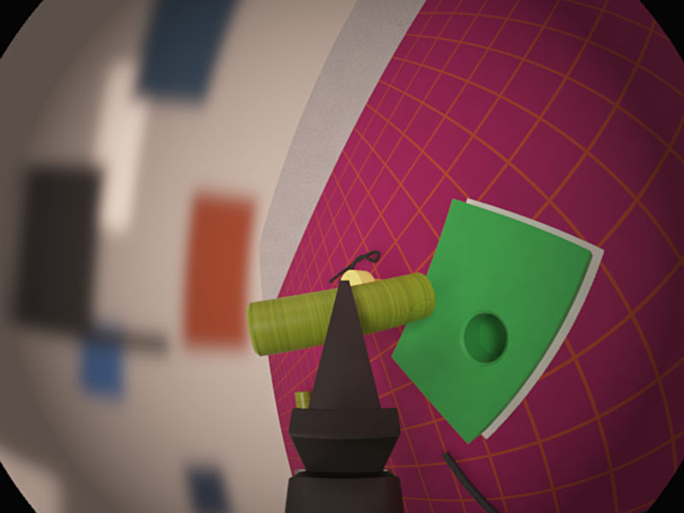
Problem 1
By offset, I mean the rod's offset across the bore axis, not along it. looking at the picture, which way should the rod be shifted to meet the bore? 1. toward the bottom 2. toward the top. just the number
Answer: 1
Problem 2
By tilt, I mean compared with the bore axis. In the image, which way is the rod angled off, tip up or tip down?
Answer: Tip up
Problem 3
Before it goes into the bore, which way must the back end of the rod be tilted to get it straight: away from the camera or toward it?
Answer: The back end must be tilted 15° toward the camera.
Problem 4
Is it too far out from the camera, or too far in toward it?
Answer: Too far out from the camera, 32 mm.
